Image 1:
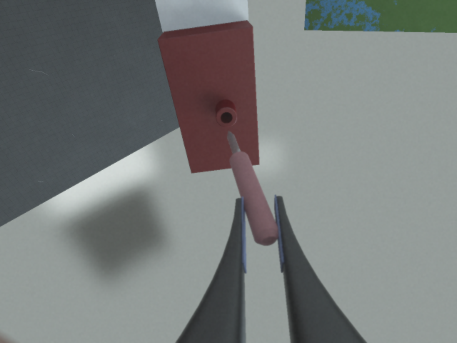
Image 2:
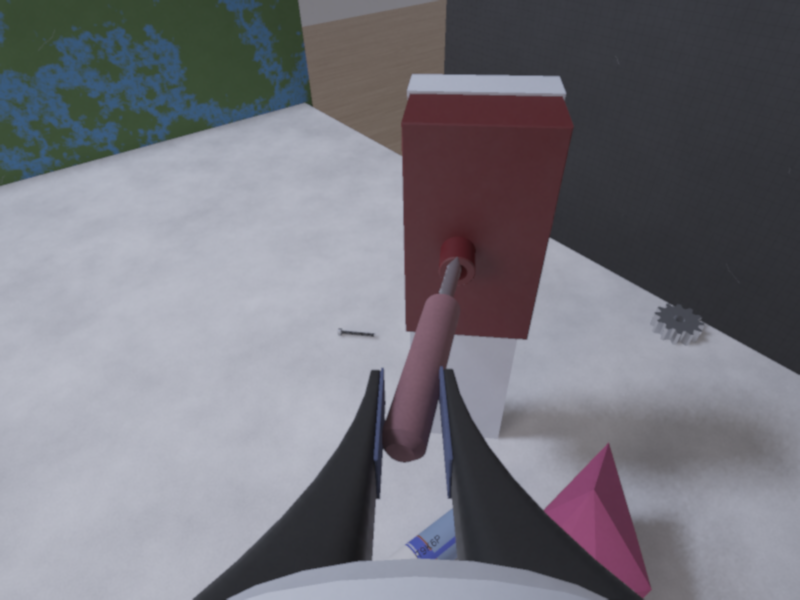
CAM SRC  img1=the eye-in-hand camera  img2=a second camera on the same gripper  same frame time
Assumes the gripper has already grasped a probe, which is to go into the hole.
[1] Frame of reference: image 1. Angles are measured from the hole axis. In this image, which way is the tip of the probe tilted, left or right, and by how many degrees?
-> Left, 7 degrees
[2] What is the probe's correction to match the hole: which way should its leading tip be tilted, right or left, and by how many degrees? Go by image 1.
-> Right, 7 degrees
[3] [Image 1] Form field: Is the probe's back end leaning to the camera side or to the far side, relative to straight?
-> The back end leans 5° to the far side.
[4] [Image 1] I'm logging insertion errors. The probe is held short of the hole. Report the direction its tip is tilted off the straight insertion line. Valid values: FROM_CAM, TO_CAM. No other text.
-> TO_CAM
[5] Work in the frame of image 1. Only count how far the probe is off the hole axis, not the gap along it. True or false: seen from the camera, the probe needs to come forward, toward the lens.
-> True
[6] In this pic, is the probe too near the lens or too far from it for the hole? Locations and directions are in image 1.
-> Too far
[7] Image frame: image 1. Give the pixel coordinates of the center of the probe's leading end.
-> (228, 130)
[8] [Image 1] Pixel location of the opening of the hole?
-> (226, 117)
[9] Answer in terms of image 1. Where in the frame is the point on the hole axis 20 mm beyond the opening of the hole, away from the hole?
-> (228, 135)
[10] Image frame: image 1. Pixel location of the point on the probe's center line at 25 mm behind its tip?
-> (238, 157)
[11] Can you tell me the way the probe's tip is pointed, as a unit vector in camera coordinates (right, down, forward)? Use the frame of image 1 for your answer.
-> [-0.19, -0.65, 0.74]
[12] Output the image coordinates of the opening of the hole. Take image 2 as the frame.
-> (457, 272)
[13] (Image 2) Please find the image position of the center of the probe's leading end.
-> (457, 257)
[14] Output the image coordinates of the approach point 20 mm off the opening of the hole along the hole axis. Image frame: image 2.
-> (454, 314)
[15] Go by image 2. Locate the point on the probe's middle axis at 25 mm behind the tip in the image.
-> (443, 304)
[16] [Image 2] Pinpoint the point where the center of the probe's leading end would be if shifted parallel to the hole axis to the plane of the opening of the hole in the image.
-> (457, 254)
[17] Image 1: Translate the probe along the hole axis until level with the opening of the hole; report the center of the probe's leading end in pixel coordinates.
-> (228, 129)
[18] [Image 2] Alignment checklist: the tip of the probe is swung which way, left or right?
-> right
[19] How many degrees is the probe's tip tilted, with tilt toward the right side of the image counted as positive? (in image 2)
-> 7°
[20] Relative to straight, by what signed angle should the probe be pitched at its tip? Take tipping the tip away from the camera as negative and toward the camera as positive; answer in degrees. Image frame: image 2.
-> +5°
